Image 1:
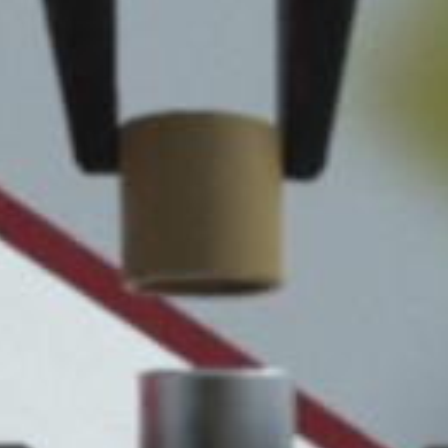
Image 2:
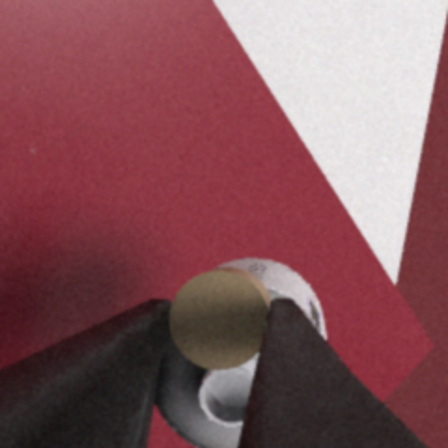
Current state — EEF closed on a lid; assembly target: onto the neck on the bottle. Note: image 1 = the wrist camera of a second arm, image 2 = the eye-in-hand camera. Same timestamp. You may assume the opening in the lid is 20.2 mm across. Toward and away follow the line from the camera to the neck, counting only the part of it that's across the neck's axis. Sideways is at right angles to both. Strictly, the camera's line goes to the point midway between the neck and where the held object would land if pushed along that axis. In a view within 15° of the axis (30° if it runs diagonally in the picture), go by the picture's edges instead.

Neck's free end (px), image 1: (216, 370)
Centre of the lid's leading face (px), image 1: (202, 287)
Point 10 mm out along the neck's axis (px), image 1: (215, 289)
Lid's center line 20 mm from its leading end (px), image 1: (200, 151)
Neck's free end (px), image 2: (231, 397)
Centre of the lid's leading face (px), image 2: (229, 310)
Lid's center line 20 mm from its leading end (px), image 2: (220, 319)
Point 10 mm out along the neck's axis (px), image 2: (228, 409)
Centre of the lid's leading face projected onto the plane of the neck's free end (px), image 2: (233, 302)
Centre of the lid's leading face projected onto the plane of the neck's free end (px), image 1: (203, 366)

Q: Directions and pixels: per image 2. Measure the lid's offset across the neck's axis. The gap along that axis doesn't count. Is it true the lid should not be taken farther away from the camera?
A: No

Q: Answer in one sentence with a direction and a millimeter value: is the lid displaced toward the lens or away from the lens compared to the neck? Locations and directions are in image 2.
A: It is displaced 27.4 mm toward the lens.

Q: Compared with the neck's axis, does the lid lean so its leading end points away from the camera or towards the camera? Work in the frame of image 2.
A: Away

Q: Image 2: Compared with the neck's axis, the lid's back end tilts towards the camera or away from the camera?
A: Towards

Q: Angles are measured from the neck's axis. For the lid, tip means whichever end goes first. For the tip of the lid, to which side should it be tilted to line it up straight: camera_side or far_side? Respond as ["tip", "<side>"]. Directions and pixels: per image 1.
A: ["tip", "far_side"]

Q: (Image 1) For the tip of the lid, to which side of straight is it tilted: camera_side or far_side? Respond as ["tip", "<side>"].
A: ["tip", "camera_side"]
